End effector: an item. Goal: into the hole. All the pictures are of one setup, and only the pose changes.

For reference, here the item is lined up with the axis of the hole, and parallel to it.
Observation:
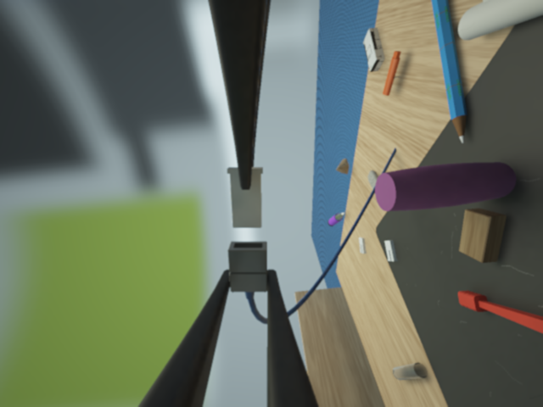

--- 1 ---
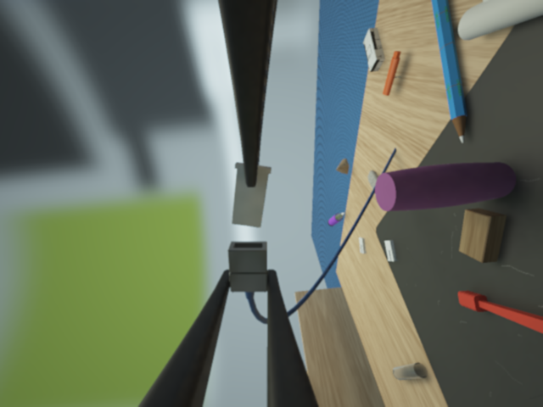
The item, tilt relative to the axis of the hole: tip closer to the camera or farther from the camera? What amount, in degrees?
Farther, 2 deg
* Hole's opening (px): [248, 245]

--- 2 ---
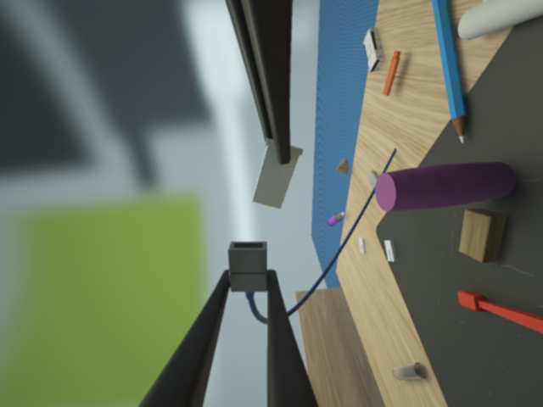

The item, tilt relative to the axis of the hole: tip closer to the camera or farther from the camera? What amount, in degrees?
Farther, 7 deg
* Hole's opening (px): [248, 245]

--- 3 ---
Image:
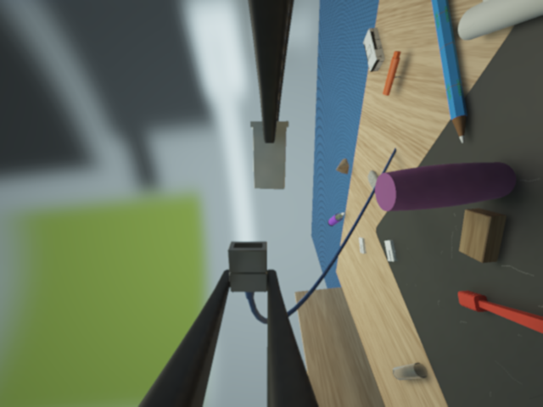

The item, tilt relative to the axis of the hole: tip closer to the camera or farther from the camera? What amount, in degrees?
Closer, 1 deg
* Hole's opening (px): [248, 245]

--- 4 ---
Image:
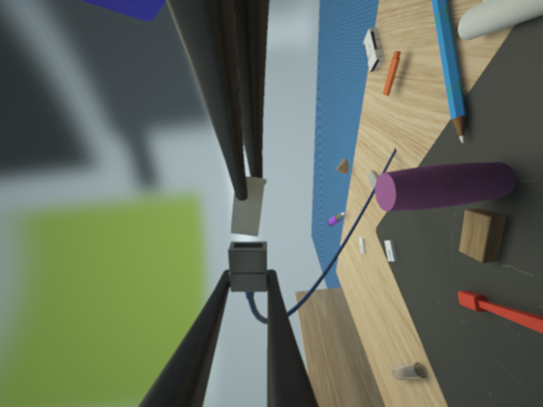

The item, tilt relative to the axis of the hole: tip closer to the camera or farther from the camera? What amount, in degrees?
Closer, 5 deg
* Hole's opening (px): [248, 245]

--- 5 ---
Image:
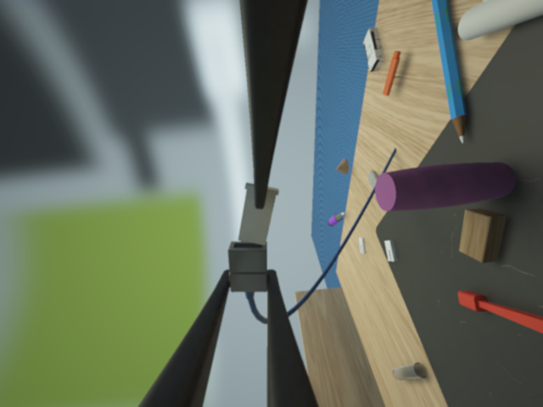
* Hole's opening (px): [248, 245]

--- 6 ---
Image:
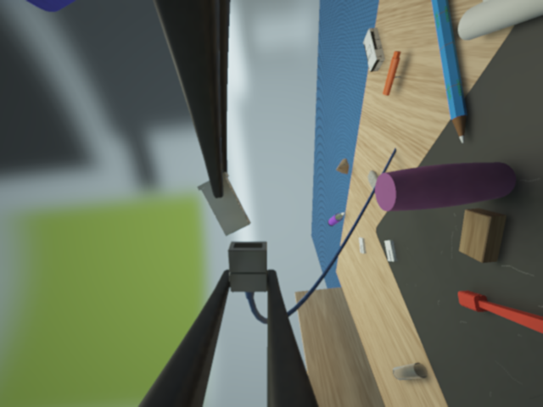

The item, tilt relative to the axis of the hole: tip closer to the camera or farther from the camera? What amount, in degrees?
Closer, 16 deg
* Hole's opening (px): [248, 245]

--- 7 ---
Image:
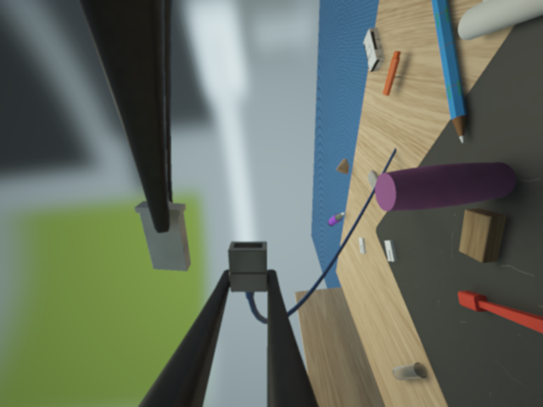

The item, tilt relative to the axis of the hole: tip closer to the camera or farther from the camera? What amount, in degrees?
Farther, 8 deg
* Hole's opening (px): [248, 245]
